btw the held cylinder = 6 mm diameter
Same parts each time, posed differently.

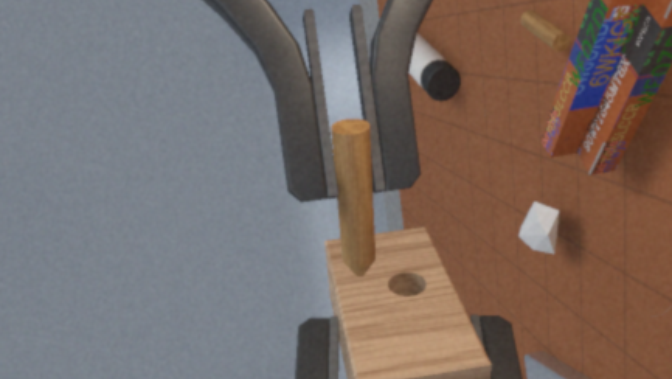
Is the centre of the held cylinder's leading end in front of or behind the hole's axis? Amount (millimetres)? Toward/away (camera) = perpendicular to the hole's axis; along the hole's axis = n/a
5 mm in front
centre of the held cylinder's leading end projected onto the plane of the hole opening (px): [361, 303]
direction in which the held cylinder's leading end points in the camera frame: [0.05, 0.83, 0.56]

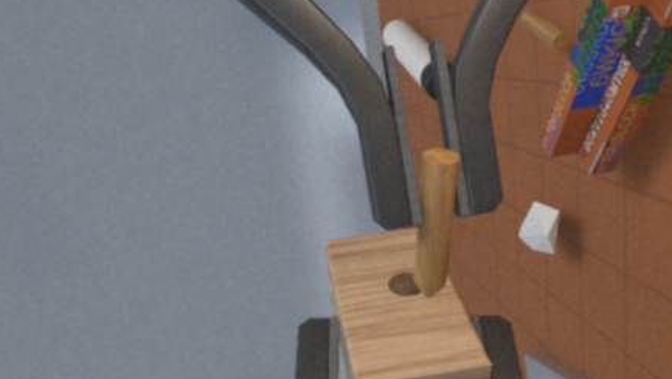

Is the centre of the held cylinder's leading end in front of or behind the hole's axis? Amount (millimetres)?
4 mm in front
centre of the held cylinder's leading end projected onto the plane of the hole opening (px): [428, 296]
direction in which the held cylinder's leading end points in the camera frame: [-0.01, 0.84, 0.54]

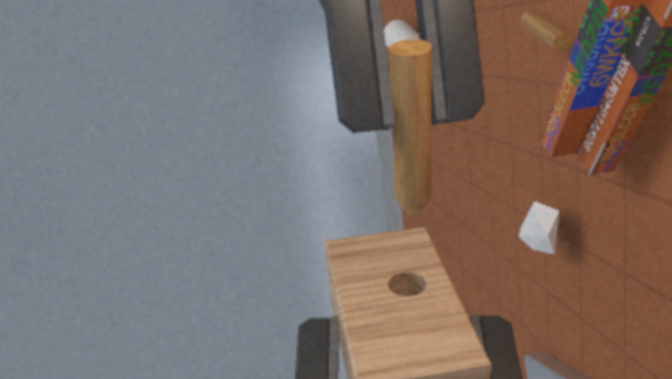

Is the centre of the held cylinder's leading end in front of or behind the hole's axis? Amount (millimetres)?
6 mm in front
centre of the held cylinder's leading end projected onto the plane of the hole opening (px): [413, 303]
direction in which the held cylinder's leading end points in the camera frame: [0.06, 0.79, 0.61]

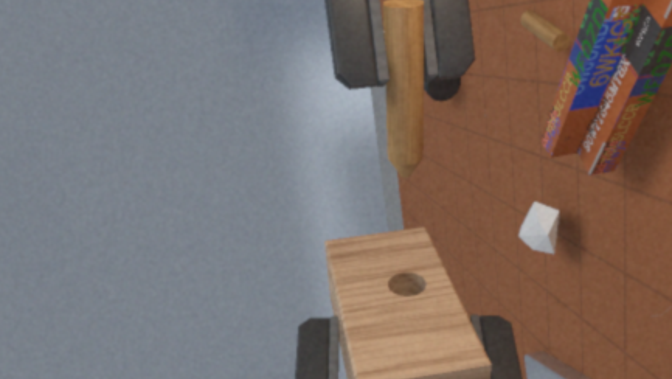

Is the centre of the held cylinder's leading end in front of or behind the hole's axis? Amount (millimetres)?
0 mm
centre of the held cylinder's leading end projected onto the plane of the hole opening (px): [407, 284]
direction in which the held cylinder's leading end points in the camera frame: [0.05, 0.83, 0.56]

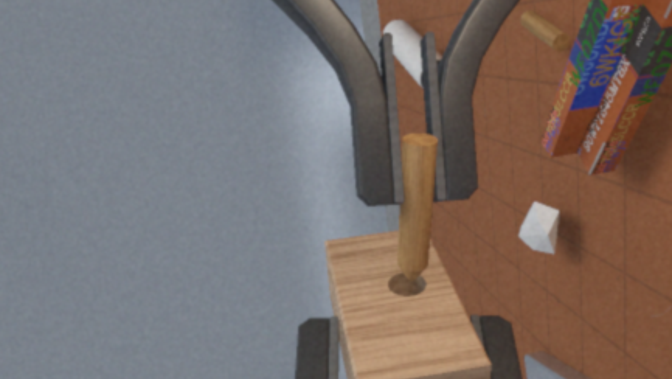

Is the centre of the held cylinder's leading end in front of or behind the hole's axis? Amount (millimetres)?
1 mm behind
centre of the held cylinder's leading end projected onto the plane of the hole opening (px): [411, 279]
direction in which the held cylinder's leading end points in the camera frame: [-0.01, 0.87, 0.50]

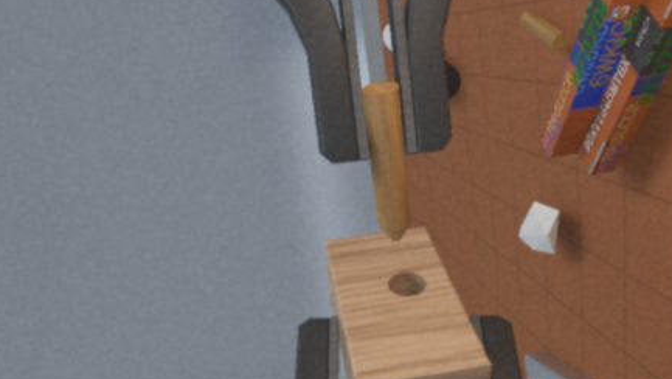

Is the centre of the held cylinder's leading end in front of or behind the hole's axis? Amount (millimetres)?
0 mm
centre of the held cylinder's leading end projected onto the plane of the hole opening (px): [397, 285]
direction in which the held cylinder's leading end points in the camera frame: [0.12, 0.85, 0.52]
